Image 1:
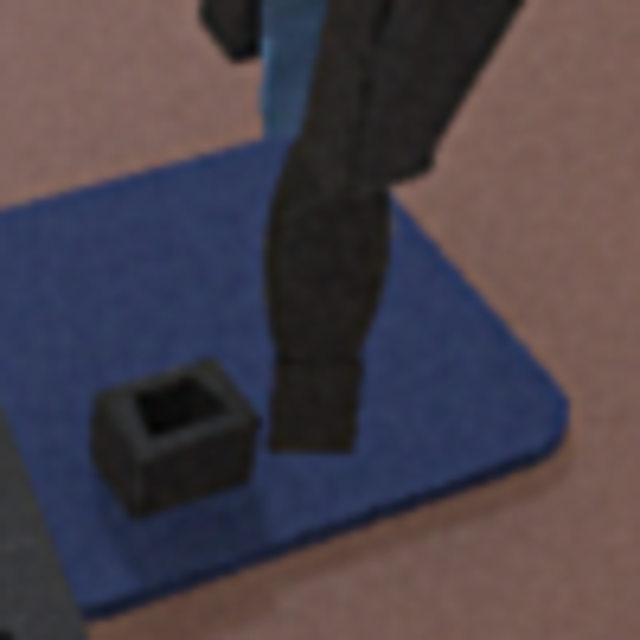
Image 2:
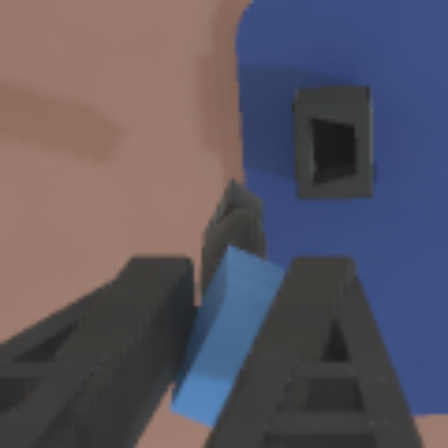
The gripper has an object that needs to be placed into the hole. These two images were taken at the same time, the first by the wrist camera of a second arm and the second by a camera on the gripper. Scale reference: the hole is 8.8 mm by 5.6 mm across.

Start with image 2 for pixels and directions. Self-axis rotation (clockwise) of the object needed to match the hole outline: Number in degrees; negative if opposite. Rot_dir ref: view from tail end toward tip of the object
-28

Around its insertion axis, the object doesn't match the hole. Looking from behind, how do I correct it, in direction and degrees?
Counter-clockwise by 28°

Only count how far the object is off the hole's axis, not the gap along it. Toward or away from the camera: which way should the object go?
Toward the camera
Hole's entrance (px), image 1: (177, 404)
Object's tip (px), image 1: (308, 437)
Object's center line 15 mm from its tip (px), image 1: (322, 298)
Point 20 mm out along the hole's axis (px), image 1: (197, 234)
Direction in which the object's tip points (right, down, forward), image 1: [-0.07, 0.79, 0.61]
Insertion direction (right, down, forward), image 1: [-0.11, 0.74, 0.67]
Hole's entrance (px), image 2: (333, 151)
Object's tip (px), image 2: (235, 211)
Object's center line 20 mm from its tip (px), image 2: (232, 267)
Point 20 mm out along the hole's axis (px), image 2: (324, 198)
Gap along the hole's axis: 4.3 mm
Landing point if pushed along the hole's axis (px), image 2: (239, 201)
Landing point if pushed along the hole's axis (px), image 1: (303, 472)

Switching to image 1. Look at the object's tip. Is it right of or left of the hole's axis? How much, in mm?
11.7 mm right

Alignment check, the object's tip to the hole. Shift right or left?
Left

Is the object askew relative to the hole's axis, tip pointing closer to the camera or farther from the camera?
Closer

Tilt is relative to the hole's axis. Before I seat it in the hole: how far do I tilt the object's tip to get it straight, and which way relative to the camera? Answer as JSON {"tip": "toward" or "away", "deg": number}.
{"tip": "away", "deg": 4}
